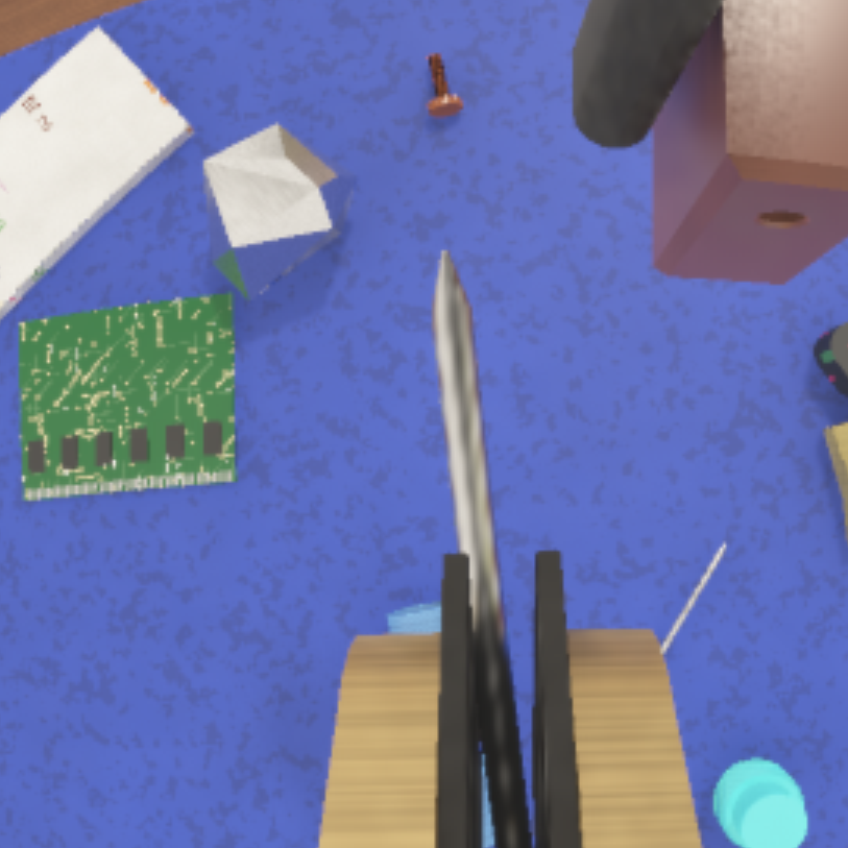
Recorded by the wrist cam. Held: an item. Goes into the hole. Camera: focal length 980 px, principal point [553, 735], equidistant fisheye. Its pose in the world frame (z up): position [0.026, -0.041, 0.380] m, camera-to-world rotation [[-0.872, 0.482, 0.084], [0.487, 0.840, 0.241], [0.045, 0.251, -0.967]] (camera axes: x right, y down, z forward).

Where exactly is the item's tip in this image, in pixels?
[445, 251]
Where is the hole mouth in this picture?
[781, 219]
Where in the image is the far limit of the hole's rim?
[778, 226]
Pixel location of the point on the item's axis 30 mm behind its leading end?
[502, 752]
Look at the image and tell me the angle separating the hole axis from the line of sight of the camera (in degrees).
72.9 degrees
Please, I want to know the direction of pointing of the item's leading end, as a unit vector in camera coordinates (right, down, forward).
[-0.10, -0.95, -0.30]
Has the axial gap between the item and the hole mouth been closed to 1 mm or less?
No
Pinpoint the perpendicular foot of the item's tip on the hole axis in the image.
[783, 282]
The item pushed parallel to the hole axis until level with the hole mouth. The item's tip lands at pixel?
[446, 182]
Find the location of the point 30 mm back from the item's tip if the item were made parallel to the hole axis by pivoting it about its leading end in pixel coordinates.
[446, 764]
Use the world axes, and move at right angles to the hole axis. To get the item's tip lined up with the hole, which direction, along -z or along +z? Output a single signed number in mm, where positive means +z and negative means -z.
-4.9
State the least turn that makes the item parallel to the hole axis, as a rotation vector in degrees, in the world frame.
[3, -2, -6]
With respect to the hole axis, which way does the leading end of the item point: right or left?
Left
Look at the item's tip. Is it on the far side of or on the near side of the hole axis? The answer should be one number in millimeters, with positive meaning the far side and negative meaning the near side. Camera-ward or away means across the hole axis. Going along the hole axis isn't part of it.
-7.3
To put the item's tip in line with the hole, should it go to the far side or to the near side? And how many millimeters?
Far side, 7.3 mm
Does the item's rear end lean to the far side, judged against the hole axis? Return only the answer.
Yes
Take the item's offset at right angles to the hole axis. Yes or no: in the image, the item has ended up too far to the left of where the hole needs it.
Yes
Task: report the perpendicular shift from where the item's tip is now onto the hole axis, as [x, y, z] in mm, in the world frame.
[-18.2, 10.4, -4.9]
